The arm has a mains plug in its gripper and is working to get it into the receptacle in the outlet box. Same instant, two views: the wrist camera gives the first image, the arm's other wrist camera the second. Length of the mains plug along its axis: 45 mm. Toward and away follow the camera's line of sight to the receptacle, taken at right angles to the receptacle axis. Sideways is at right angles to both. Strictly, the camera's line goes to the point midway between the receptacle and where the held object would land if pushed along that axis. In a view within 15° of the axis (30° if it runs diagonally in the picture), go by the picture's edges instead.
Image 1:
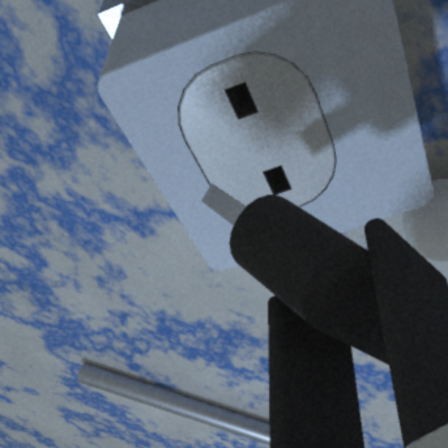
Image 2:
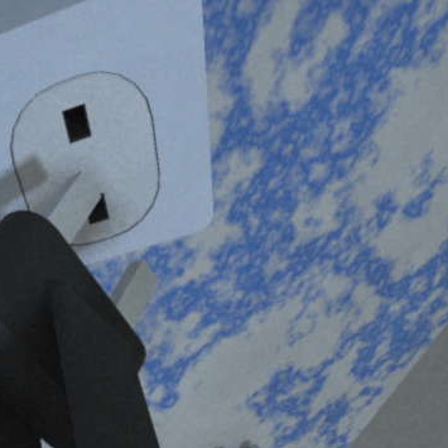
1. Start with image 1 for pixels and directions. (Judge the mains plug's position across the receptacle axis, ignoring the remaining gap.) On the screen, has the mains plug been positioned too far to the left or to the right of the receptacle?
It has been positioned too far to the left.

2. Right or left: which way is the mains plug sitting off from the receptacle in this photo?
left

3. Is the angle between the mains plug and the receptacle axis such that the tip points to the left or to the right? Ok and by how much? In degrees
30° left
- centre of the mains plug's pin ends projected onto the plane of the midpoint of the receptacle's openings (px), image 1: x=253, y=150

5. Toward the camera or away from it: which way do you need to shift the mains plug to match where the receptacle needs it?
Toward

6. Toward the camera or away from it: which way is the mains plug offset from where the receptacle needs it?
Away
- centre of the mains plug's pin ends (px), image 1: x=255, y=223
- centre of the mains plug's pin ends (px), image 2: x=116, y=230
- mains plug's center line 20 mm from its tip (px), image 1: x=308, y=261

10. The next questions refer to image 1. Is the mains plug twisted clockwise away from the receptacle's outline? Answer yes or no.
No
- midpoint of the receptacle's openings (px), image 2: x=87, y=169
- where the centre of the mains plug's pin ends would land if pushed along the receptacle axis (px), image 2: x=96, y=161
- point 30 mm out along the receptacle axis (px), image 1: x=263, y=218
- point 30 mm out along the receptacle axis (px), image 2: x=106, y=239

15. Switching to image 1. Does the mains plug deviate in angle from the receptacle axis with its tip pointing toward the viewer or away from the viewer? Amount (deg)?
12° away

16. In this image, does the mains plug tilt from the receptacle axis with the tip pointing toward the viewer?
no
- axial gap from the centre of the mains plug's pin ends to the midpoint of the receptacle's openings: 29.3 mm
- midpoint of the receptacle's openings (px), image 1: x=260, y=143
